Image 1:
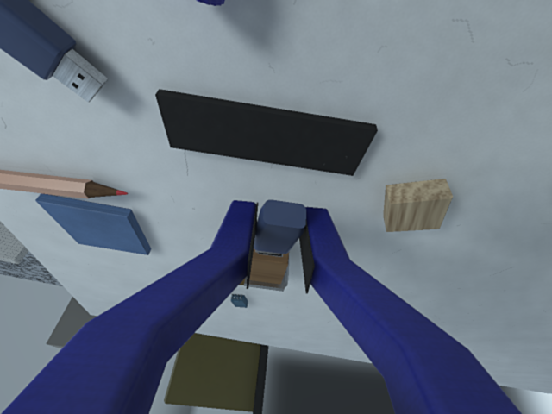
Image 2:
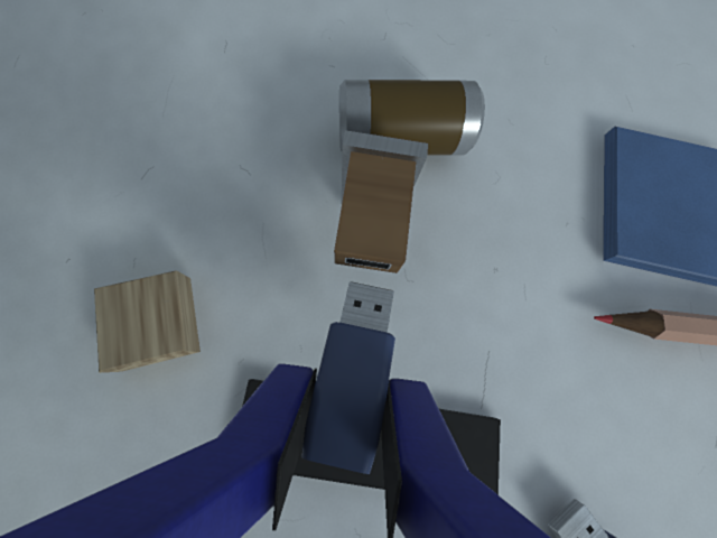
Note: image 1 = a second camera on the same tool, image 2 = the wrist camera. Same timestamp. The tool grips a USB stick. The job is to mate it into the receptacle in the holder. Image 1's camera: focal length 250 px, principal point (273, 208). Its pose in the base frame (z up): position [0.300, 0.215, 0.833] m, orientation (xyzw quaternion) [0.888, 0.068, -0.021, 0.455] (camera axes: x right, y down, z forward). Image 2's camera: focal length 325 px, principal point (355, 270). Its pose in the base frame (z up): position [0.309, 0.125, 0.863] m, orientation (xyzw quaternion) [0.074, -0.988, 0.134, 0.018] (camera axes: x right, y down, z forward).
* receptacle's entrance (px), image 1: (270, 250)
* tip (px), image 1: (268, 249)
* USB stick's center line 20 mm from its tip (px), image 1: (274, 235)
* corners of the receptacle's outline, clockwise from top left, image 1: (259, 245), (282, 248), (282, 256), (258, 253)
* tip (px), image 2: (371, 288)
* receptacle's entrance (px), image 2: (367, 263)
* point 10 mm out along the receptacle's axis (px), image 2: (362, 297)
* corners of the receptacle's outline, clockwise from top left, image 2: (346, 257), (390, 264), (387, 268), (346, 262)
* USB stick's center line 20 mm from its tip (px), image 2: (355, 364)
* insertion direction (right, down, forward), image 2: [0.14, -0.95, 0.27]
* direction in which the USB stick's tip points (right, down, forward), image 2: [0.20, -0.89, 0.41]
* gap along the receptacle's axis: 7.8 mm
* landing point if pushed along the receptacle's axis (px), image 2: (374, 261)
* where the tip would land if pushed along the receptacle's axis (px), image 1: (266, 255)

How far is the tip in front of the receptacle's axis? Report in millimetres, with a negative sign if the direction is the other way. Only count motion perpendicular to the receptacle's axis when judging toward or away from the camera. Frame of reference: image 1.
+3.3

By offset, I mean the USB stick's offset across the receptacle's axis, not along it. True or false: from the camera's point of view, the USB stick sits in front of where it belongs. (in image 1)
True

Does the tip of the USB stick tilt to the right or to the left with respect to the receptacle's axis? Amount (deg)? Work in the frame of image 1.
left, 5 degrees

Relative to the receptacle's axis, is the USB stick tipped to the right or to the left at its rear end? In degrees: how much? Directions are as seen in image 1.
right, 5 degrees

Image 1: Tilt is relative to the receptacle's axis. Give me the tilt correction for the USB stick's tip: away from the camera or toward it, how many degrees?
Toward the camera, 9°

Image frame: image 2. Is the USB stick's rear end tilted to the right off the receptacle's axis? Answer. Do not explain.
no

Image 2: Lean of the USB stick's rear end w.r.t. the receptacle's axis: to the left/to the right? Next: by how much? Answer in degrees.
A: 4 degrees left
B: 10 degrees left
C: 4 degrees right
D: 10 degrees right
A
